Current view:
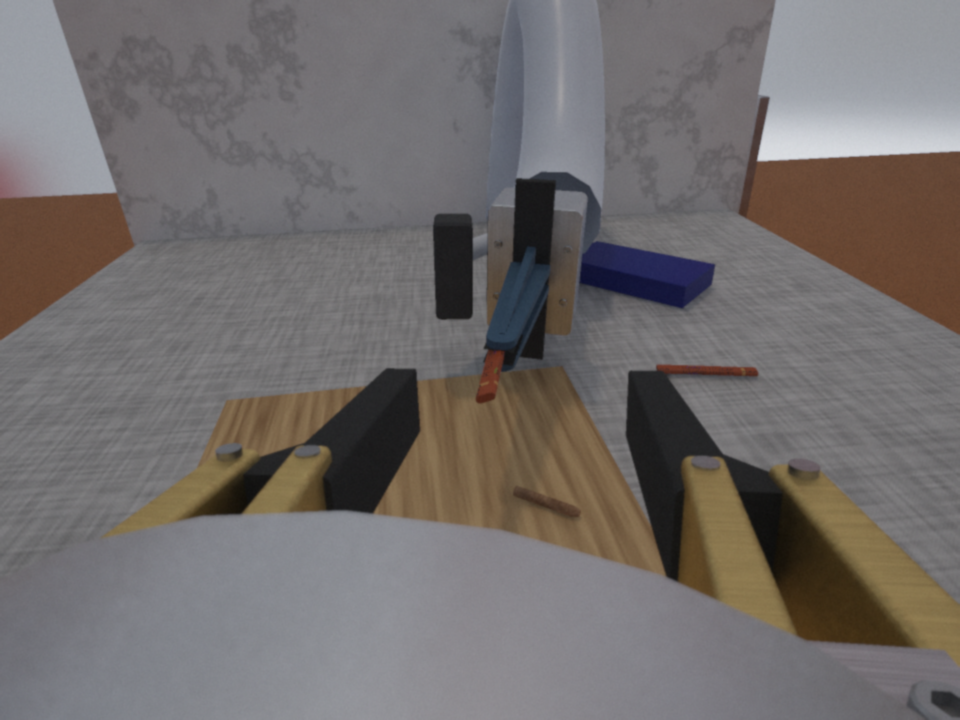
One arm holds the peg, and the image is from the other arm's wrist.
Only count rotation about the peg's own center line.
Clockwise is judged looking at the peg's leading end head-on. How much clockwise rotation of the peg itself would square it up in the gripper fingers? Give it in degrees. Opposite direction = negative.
24
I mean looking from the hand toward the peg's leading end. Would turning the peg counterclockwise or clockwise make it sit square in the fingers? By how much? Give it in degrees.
24 degrees counterclockwise
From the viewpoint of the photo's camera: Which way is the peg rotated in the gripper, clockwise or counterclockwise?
Counterclockwise
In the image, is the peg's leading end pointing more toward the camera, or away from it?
Toward
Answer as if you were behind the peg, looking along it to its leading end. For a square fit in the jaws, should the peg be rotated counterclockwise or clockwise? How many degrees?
24 degrees counterclockwise
